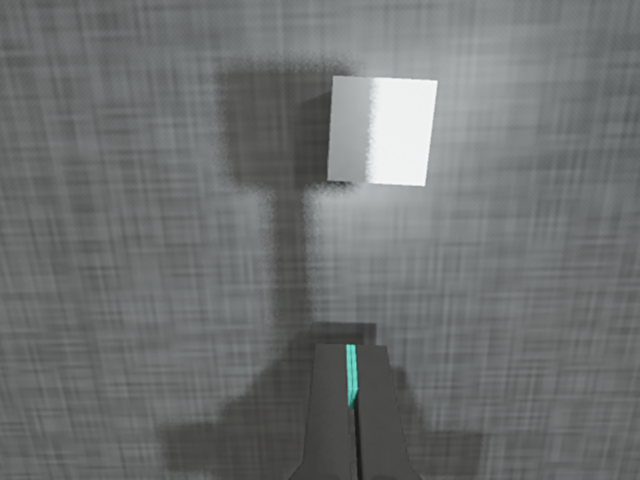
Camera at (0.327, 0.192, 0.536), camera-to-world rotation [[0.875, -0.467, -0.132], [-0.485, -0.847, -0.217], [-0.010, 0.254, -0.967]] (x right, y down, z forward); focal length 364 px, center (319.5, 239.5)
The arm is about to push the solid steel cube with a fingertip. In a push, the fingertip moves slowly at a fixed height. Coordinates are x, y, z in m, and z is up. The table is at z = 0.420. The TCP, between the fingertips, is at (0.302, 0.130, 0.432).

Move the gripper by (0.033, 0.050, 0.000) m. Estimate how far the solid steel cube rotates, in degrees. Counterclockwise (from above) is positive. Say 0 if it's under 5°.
0
